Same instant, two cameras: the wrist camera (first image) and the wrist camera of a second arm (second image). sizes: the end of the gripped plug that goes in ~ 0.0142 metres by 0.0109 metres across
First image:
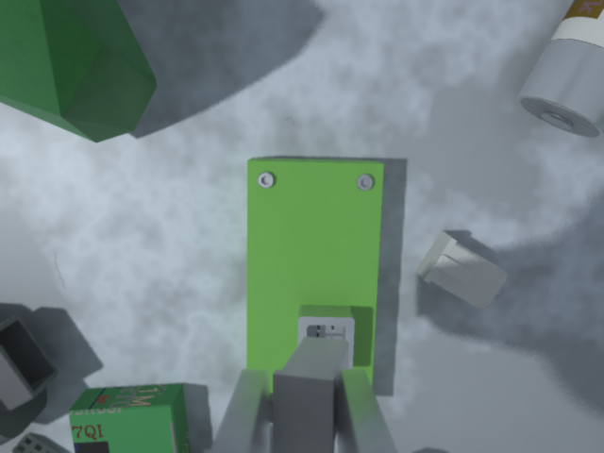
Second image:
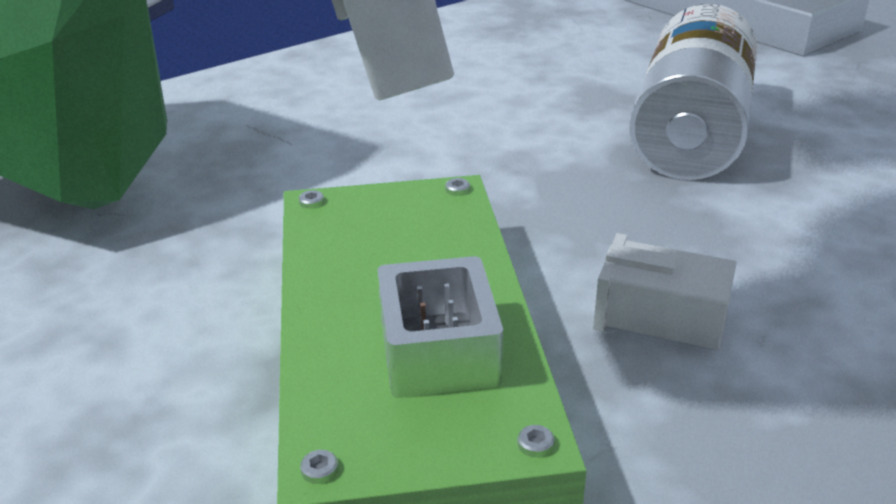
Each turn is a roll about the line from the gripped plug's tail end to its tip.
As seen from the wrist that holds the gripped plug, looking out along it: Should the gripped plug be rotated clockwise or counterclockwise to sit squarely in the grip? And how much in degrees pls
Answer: 0.3 degrees counterclockwise
